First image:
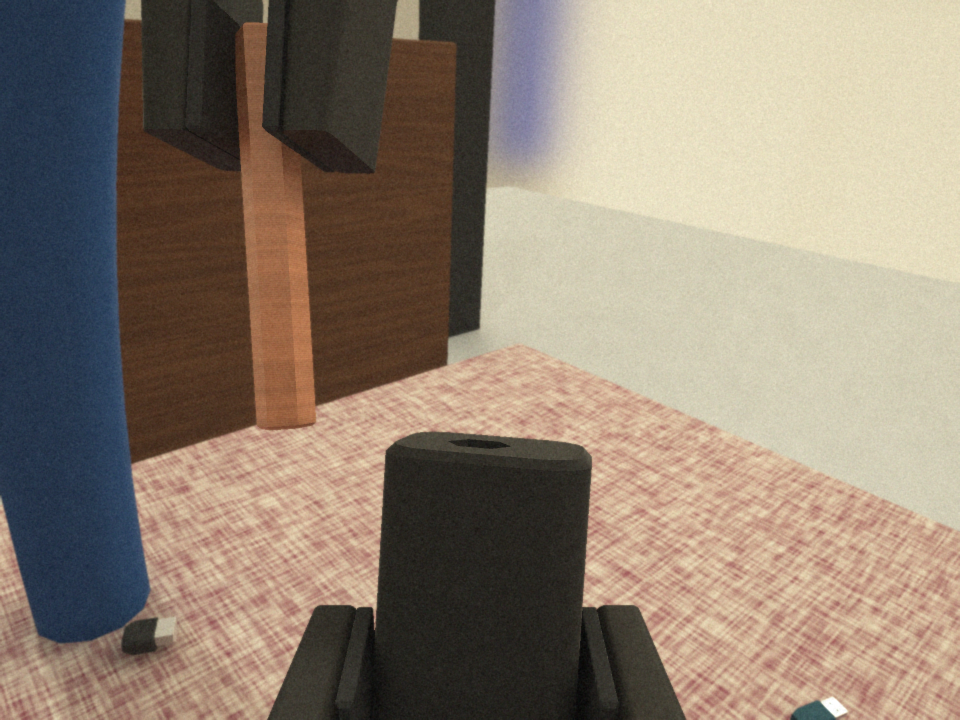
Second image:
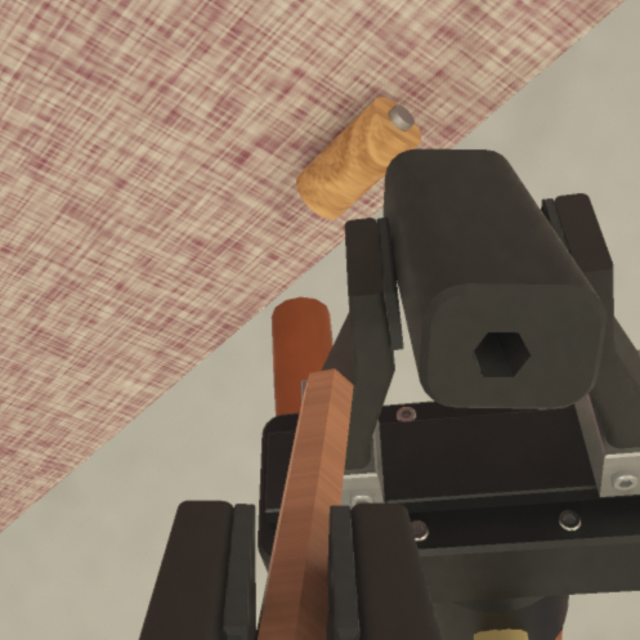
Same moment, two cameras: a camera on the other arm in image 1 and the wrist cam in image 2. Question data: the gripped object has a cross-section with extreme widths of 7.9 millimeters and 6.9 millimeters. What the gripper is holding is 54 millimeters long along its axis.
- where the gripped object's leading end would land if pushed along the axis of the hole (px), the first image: [286, 433]
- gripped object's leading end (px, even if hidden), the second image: [328, 387]
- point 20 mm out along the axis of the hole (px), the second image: [533, 438]
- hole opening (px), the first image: [479, 443]
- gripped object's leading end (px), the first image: [286, 427]
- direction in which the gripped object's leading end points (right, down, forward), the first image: [0.06, 1.00, 0.01]

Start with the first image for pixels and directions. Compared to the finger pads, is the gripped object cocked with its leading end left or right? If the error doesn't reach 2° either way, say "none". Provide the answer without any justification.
right
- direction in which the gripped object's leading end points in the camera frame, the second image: [0.14, -0.36, 0.92]
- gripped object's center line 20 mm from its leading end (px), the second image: [315, 474]
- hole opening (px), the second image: [500, 355]
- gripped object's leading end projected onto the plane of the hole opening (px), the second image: [328, 384]
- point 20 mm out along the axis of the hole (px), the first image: [488, 300]

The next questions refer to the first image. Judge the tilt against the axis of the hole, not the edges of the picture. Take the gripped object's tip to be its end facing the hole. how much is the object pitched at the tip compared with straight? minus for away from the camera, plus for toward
+2°

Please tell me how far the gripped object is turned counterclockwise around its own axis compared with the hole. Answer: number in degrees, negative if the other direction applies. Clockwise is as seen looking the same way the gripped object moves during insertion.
17

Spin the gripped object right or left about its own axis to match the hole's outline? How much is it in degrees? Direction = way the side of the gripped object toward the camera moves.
17° left

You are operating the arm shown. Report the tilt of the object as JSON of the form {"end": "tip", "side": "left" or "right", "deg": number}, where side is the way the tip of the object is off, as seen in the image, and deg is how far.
{"end": "tip", "side": "right", "deg": 7}

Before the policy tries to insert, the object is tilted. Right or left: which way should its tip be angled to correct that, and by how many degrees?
Left, 7 degrees
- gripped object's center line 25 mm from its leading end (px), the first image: [275, 245]

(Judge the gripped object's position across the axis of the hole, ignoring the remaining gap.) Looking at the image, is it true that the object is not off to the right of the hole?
Yes

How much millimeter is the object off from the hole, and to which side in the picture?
26 mm to the left

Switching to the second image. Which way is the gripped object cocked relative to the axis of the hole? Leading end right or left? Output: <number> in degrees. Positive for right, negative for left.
7

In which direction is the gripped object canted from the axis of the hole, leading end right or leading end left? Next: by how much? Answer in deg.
7° right
